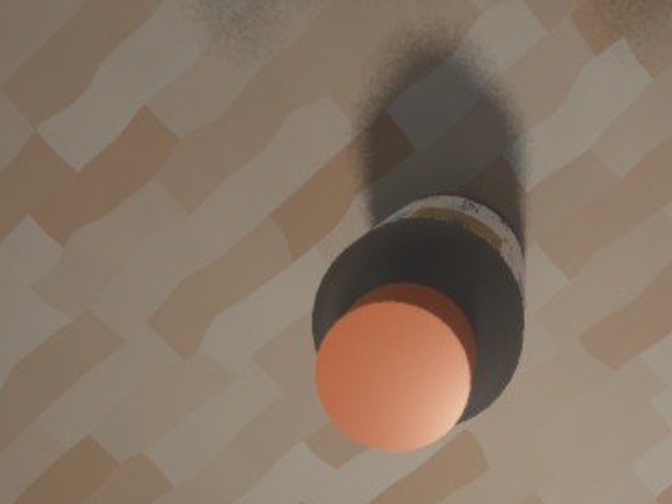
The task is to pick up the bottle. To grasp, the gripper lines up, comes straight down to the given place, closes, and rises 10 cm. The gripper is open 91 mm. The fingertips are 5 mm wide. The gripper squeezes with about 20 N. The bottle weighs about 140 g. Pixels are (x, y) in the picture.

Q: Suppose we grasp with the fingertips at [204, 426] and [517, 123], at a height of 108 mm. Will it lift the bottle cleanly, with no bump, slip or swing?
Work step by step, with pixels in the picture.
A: Way in: clear.
The fingers overlap it by 2 mm from their tips.
They only catch its edge, so the first finger pushes it aside.
Answer: No
